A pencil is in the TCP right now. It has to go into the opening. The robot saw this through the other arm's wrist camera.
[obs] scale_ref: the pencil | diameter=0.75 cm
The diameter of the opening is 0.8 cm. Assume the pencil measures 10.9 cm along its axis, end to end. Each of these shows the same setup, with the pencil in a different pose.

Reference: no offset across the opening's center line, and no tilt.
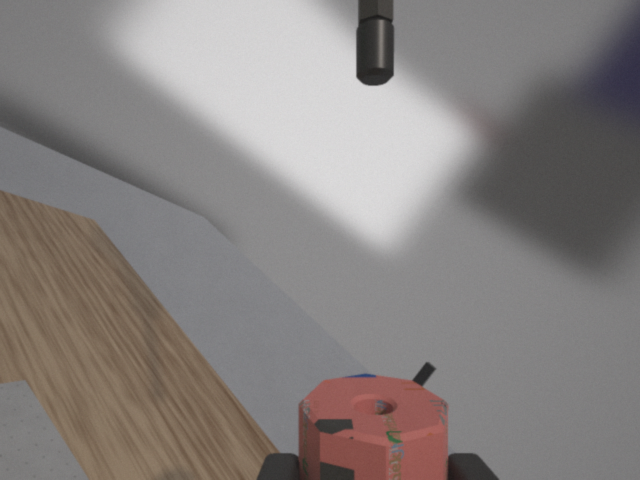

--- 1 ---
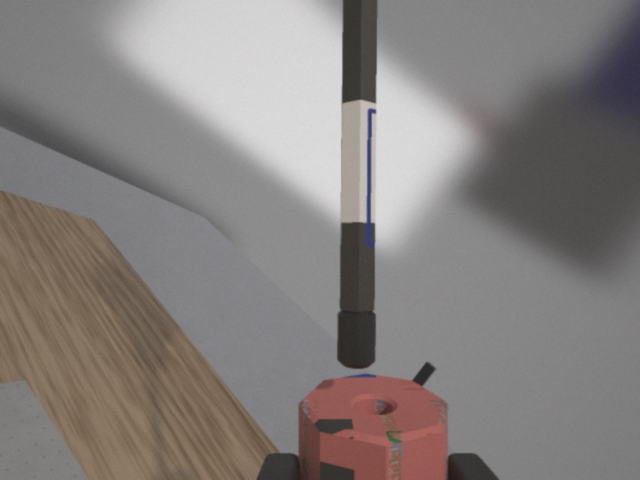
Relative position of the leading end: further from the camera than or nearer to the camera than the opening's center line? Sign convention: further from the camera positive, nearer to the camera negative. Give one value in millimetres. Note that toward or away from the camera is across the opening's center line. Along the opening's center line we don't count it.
-3.0

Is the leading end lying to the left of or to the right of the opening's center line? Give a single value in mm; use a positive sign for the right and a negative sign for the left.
-3.5

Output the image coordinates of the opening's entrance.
[373, 403]

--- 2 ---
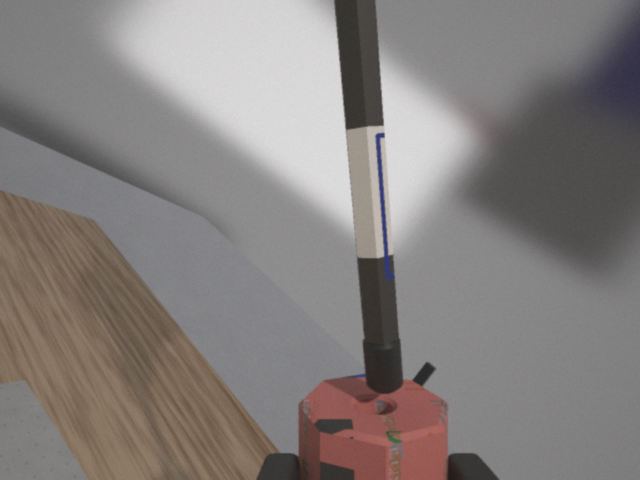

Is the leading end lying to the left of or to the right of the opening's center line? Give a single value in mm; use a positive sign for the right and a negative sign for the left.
2.2

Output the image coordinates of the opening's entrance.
[373, 403]

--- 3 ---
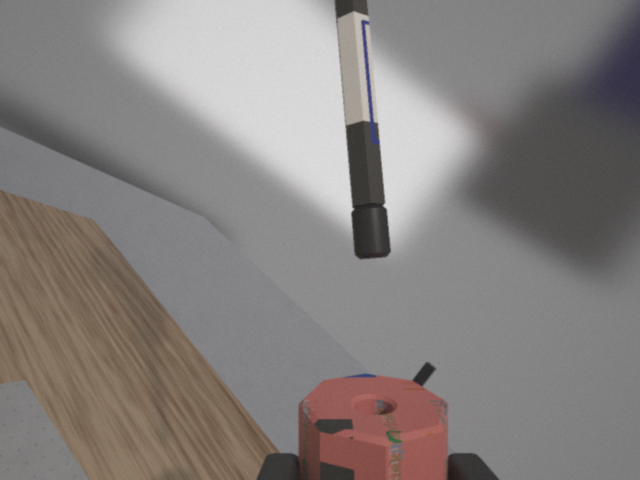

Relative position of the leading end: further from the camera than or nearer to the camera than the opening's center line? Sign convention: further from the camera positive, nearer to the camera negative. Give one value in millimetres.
1.8

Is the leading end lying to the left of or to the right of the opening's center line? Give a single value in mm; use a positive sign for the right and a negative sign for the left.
-0.2

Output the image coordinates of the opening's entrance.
[373, 403]
